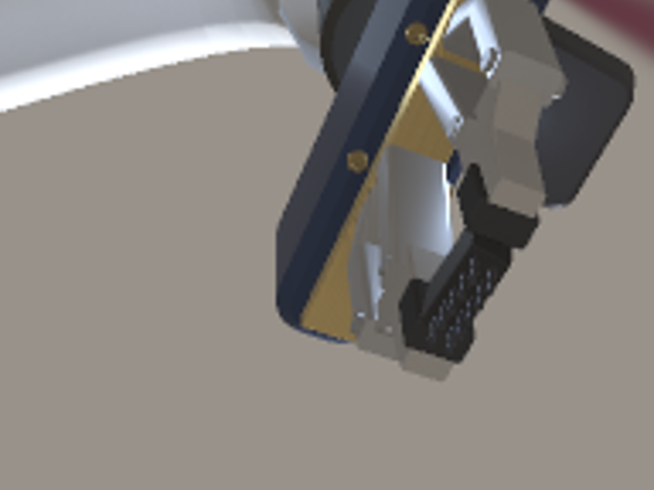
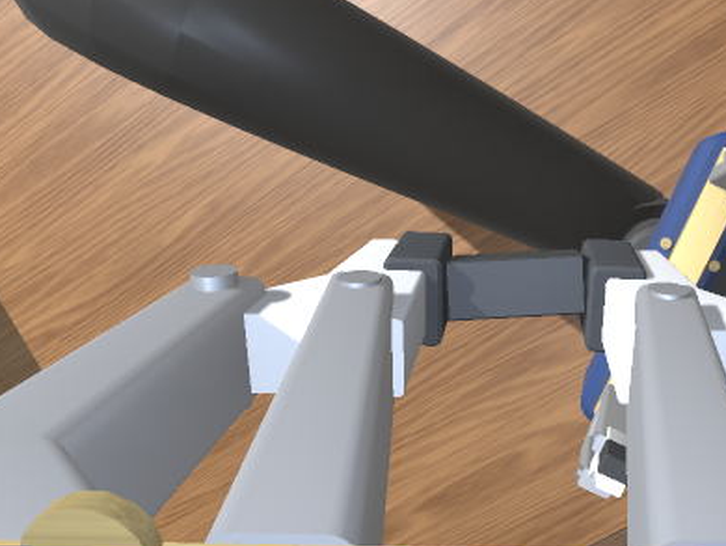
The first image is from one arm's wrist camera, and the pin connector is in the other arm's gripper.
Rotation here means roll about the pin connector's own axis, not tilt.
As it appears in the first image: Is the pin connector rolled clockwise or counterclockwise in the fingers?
Clockwise
